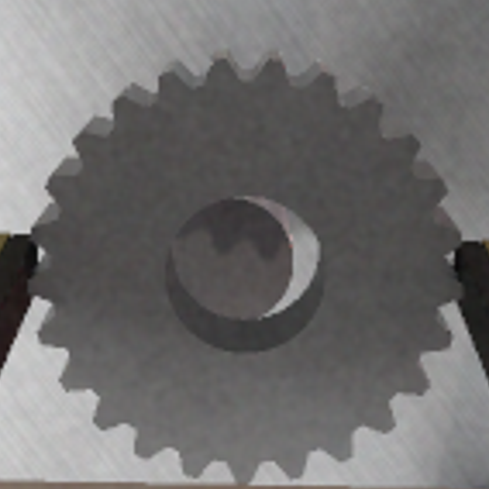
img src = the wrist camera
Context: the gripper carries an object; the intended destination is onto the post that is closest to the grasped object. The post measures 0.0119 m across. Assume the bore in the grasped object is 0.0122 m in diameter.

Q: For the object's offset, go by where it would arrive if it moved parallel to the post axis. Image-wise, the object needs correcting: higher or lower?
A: Lower
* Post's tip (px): x=227, y=262
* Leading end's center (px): x=245, y=247
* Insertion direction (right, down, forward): [0.01, -0.13, 0.99]
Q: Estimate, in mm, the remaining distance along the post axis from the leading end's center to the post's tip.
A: Unclear when looking along the axis: roughly 4 to 17 mm. A side view would settle it.
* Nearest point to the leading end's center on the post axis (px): x=225, y=285
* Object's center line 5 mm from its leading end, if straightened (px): x=245, y=262
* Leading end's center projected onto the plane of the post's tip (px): x=245, y=227
